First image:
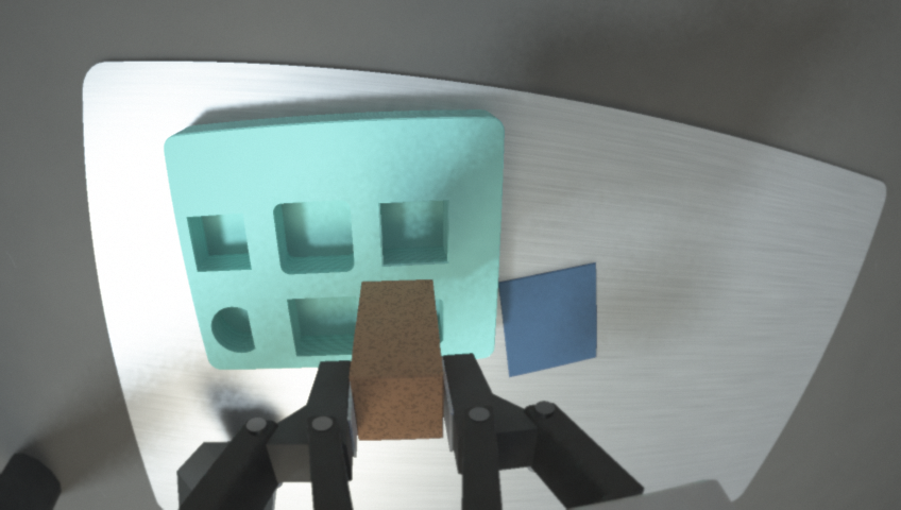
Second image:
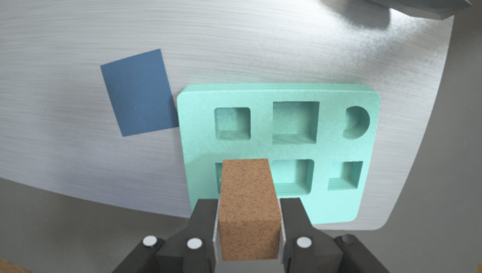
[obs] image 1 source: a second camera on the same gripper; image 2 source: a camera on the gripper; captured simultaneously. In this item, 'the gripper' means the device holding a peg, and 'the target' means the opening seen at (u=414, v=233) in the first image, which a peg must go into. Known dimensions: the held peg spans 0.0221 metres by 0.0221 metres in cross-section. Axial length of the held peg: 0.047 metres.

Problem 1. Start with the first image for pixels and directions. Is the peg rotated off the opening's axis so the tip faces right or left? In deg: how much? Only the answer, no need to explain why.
right, 2°
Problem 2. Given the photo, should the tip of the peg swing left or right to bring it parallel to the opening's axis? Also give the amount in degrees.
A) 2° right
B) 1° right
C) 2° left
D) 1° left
C
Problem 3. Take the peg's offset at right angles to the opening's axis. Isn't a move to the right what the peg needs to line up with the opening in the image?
Yes
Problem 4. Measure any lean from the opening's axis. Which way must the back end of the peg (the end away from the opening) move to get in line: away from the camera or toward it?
Toward it
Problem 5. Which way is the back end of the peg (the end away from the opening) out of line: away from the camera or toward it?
Away from the camera
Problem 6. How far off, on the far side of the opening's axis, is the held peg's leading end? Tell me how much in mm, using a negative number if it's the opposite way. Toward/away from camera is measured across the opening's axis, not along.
15.9
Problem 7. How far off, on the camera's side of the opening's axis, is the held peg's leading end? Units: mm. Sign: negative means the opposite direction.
-15.9
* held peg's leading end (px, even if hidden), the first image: (398, 309)
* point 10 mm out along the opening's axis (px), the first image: (416, 245)
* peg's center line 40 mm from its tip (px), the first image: (398, 393)
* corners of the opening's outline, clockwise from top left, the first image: (380, 203), (447, 200), (447, 262), (383, 265)
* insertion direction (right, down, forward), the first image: [-0.12, -0.41, 0.90]
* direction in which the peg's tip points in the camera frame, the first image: [-0.08, -0.44, 0.89]
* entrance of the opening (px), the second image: (234, 179)
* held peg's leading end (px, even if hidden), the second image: (245, 177)
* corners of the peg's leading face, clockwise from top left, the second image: (224, 160), (266, 158), (265, 193), (226, 195)
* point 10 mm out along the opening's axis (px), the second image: (234, 188)
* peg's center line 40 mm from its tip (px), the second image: (249, 230)
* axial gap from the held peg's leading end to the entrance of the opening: 23.3 mm
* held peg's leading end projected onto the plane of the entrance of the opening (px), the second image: (245, 155)
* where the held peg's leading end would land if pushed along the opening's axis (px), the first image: (396, 276)
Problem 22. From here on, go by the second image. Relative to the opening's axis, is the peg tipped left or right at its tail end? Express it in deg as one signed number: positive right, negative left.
2
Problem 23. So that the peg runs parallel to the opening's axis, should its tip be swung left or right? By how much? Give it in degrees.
right, 2°
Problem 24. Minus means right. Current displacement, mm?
-6.0 mm
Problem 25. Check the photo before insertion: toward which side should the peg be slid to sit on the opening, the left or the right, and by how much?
The left, 6.0 mm
